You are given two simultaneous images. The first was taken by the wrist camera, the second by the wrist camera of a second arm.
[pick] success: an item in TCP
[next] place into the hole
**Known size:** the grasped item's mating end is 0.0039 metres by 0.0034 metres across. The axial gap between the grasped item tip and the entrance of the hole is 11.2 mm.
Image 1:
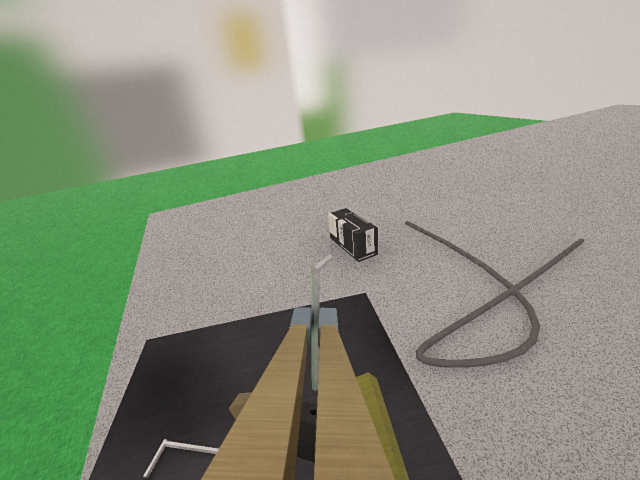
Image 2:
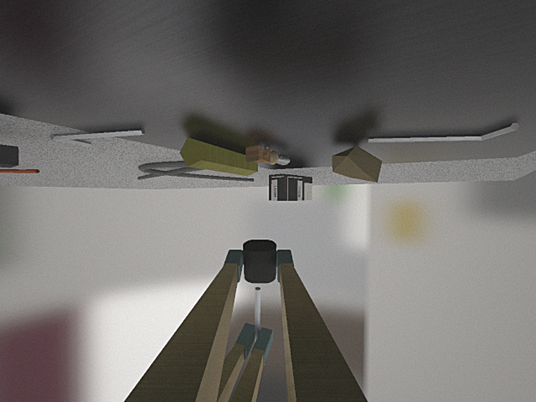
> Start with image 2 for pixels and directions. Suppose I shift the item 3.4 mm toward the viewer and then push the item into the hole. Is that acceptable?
Yes. It's already straight, so go ahead.
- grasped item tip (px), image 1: (315, 388)
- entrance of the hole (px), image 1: (313, 412)
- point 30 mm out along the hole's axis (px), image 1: (313, 358)
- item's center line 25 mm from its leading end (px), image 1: (315, 344)
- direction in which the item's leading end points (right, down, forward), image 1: [0.00, 0.98, 0.21]
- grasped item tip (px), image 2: (257, 288)
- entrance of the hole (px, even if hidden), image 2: (257, 277)
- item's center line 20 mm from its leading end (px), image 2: (257, 312)
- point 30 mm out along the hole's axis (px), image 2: (257, 314)
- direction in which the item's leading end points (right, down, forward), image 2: [0.02, -0.94, -0.34]
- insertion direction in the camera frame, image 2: [0.00, -0.93, -0.37]
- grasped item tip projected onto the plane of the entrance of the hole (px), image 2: (257, 274)
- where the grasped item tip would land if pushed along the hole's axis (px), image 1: (315, 407)
